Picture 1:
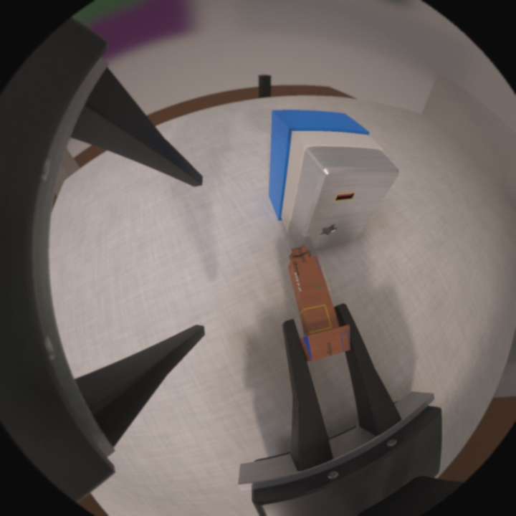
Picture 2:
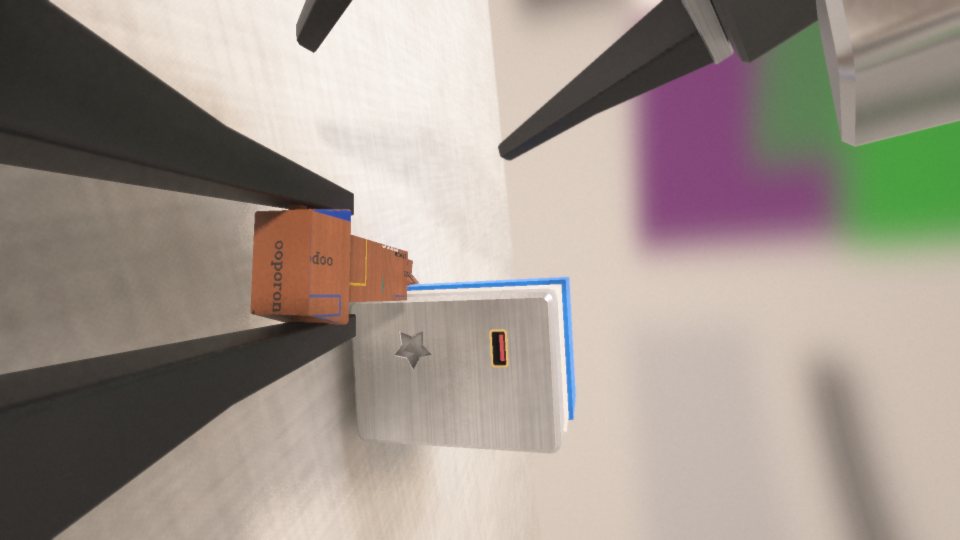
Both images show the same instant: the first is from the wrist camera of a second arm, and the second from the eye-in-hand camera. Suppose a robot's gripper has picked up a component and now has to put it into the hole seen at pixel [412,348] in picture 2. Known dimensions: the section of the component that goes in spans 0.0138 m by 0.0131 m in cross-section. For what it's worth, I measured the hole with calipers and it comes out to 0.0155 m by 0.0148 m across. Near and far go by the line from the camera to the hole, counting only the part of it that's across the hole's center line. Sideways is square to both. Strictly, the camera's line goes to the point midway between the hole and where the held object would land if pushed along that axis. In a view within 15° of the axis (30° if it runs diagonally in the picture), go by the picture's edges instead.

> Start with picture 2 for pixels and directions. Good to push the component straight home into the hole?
No. Tilt the component's tail end 3.3° toward the bottom of the picture and 5.5° further from the camera, pivoting on its tip. Twist it 2.6° anticlockwise, as seen from its tail end. Move the component 26.7 mm toward the bottom of the picture and 9.8 mm further from the camera. Then push it straight in.
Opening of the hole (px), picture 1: (328, 230)
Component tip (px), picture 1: (298, 251)
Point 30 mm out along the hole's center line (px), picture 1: (345, 268)
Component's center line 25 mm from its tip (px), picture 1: (309, 287)
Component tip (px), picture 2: (402, 277)
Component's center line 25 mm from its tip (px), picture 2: (370, 273)
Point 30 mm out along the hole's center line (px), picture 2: (372, 368)
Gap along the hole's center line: 12.2 mm
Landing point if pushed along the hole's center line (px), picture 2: (416, 275)
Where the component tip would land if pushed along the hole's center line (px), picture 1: (292, 235)
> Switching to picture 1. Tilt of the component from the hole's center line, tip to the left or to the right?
Right
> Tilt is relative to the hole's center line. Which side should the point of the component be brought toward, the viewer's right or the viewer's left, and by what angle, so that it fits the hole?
The viewer's left, 2.0°
